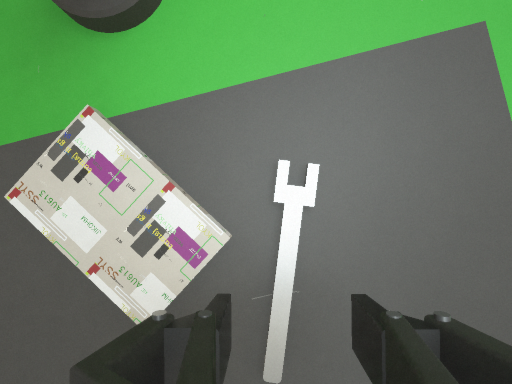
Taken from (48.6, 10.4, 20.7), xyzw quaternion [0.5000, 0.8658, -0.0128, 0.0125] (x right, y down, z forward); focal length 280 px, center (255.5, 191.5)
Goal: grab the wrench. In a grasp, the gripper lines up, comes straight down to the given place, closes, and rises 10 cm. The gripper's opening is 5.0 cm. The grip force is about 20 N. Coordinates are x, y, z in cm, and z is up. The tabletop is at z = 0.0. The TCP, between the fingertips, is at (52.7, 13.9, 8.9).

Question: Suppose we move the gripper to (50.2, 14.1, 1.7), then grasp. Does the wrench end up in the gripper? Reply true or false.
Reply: false

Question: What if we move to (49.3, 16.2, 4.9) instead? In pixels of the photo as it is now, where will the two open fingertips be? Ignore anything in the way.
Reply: (304, 258) and (395, 257)

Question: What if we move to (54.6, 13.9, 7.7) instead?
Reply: (213, 345) and (322, 346)

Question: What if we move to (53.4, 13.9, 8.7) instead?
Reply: (223, 333) and (342, 333)

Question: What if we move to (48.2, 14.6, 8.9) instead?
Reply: (299, 237) and (421, 236)
